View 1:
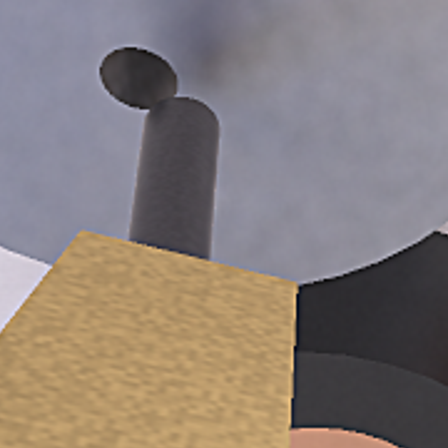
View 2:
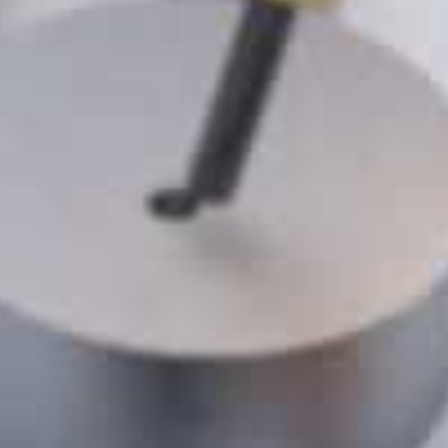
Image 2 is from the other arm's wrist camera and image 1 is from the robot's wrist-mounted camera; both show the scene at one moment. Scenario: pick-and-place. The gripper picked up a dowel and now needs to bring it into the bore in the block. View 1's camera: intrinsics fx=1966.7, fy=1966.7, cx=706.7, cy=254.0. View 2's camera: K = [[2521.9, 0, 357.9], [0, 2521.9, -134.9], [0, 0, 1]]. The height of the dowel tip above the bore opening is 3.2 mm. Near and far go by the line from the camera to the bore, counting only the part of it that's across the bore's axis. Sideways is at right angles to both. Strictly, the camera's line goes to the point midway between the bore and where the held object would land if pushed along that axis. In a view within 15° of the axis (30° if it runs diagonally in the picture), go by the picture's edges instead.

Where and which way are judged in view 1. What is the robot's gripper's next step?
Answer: Tilt the dowel's tail end 6.7° to the left and 12.9° further from the camera, pivoting on its tip. Move the dowel 3.8 mm to the left. Then push it straight in.
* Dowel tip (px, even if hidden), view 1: (182, 125)
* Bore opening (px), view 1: (139, 78)
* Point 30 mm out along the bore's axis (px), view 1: (9, 393)
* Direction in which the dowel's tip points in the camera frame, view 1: [-0.17, -0.55, 0.82]
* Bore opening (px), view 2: (173, 204)
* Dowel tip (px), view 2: (208, 193)
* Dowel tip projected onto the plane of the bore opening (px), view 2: (206, 220)
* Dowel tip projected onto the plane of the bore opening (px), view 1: (192, 96)

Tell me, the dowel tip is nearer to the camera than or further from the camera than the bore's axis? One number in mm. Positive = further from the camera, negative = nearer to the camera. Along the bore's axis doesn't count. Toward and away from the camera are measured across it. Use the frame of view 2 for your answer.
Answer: -2.0

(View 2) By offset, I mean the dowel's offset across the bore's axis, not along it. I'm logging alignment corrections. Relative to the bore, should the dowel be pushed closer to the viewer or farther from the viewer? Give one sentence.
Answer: It should be pushed farther from the viewer.

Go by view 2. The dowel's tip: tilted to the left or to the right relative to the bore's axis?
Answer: Left

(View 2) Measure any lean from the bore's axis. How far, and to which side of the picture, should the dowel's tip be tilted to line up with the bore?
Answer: 13.0° to the right
